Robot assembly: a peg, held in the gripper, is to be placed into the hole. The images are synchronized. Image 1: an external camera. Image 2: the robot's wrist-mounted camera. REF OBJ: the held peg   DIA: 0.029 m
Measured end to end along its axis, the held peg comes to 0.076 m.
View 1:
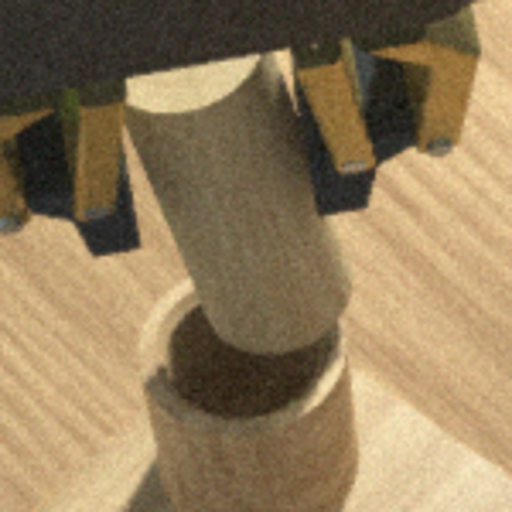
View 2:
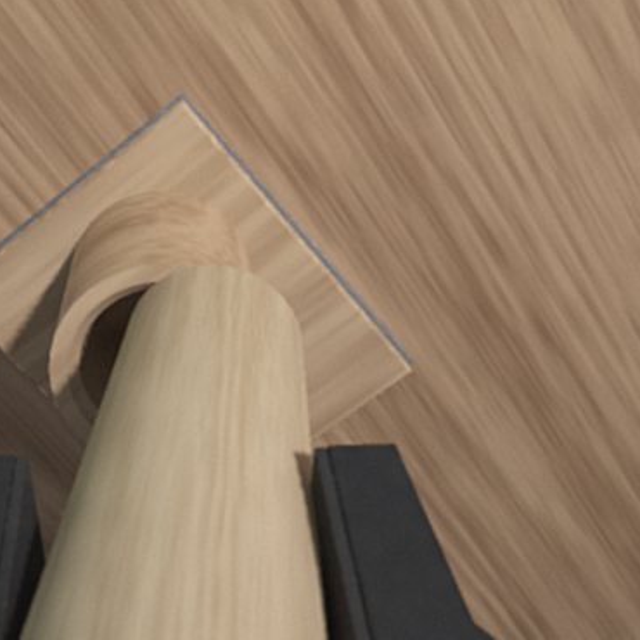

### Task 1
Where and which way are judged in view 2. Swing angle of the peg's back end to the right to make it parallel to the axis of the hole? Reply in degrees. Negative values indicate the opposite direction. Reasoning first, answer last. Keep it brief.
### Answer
Tip at (214, 345)
50 mm back along its center line: (183, 589)
If it were straight, that would be at (249, 589)
The difference has a component of 66.1 px to the left
At about 9.51 px/mm, that's 66.1 / 9.51 = 7.0 mm
Its back end leans asin(7.0 / 50) = 8° that way, so its tip points to the right
Answer: +8
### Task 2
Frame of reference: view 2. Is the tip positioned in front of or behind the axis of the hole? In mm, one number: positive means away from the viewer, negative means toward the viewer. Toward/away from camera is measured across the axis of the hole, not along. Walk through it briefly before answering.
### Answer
View 2: tip at (214, 345), hole at (162, 370)
View 1: tip at (278, 289), hole at (242, 347)
Let g be the gap along the axis, d the offset away from view 2's camera, and s the offset to the right in view 2
s ≈ 9.1 mm
In view 2 it looks -3.7 mm out along the axis: 0.52 g + 0.86 d - 0.05 s = -3.7
In view 1 it looks 9.8 mm out along the axis: 0.58 g - 0.81 d + 0.06 s = 9.8
Solving: g = 5.8 mm, d = -7.3 mm
Answer: -7.3
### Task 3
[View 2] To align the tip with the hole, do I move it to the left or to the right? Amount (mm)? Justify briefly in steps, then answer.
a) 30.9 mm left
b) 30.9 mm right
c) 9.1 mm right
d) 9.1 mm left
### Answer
Tip at (214, 345), hole at (162, 370)
Gap along the axis ≈ 5.7 mm
Pushed straight in, it lands at (211, 328)
Its miss has a component of 52.1 px to the right
Scale that way ≈ 5.75 px/mm
Offset = 52.1 / 5.75 = 9.1 mm
Answer: d
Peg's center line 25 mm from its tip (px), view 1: (248, 213)
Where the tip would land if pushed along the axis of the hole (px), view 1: (280, 307)
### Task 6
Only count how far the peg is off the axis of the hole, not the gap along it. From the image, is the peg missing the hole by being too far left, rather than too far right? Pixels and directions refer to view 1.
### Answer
No
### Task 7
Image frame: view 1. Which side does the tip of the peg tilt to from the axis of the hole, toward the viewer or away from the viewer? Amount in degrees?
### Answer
1° away
